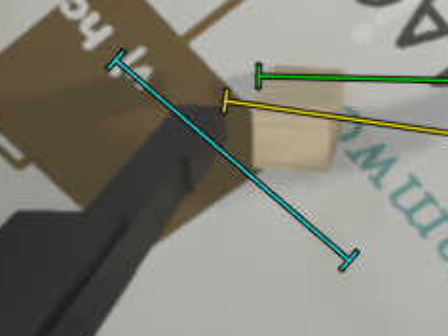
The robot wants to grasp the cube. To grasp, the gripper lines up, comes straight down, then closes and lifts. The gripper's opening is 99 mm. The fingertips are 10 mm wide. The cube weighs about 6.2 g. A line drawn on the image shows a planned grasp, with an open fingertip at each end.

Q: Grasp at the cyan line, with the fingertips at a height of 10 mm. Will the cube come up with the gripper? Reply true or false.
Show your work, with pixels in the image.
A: Open fingertips: (115, 59) and (349, 260)
Way in: clear.
Between the pads: nothing. They close 7 mm to the side of it.
Answer: false
